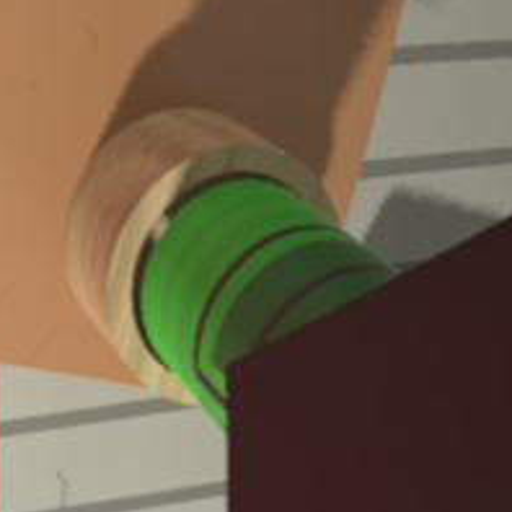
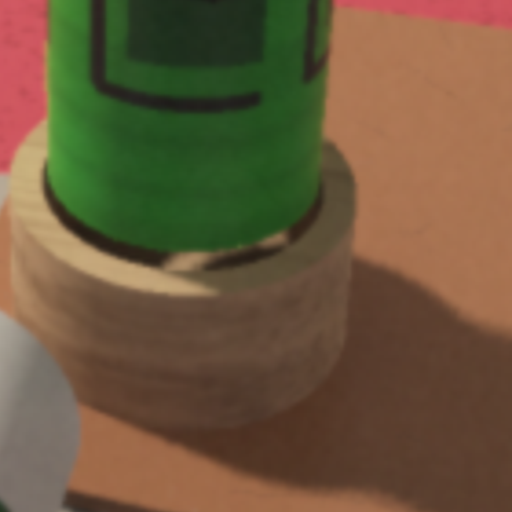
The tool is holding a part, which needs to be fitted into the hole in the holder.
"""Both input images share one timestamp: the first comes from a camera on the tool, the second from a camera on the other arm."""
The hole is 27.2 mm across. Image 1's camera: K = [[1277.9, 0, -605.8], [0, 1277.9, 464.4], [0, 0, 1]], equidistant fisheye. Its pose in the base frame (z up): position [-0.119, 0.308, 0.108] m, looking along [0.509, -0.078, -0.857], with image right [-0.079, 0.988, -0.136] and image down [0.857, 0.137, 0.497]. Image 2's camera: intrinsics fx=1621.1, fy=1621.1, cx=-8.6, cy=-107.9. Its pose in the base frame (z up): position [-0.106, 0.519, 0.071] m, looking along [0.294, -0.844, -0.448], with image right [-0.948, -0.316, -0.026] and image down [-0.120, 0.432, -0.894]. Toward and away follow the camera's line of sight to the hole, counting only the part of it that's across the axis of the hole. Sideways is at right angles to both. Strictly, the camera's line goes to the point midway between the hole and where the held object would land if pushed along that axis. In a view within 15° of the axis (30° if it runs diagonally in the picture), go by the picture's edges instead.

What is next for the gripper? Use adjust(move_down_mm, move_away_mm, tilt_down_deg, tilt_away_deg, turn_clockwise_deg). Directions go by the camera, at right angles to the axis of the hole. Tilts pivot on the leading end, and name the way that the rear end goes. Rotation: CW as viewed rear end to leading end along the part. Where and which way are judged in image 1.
adjust(0.1, -0.1, 0, 0, 0)
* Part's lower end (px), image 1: (236, 284)
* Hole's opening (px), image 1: (230, 280)
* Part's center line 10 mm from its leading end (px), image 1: (273, 318)
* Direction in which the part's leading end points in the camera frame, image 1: [0.14, -0.49, 0.86]
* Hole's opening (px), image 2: (181, 179)
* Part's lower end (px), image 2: (182, 168)
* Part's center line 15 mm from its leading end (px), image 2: (187, 35)
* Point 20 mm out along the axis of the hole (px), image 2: (187, 0)
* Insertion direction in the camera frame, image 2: [0.03, 0.89, 0.45]
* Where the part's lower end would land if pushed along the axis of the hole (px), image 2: (181, 180)
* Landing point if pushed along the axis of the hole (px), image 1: (231, 280)
